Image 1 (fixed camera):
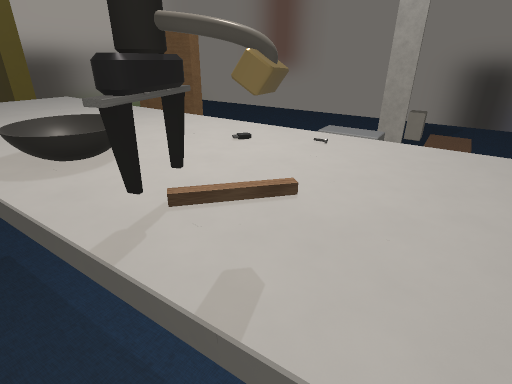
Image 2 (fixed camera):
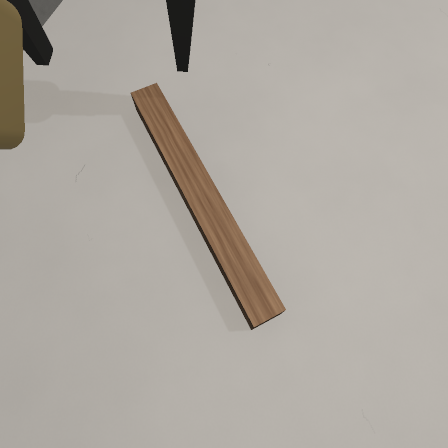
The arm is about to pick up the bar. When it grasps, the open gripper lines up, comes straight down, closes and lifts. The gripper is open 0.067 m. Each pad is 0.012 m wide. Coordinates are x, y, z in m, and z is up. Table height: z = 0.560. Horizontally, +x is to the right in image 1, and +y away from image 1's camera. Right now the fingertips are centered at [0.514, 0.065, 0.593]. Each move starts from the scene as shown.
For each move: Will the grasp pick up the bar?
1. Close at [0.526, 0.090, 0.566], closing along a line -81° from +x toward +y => Yes
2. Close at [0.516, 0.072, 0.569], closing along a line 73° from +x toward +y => No
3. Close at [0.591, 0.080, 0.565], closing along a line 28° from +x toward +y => No
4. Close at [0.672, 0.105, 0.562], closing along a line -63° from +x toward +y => No
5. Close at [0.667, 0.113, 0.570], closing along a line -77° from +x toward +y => No
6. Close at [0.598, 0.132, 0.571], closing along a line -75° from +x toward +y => No
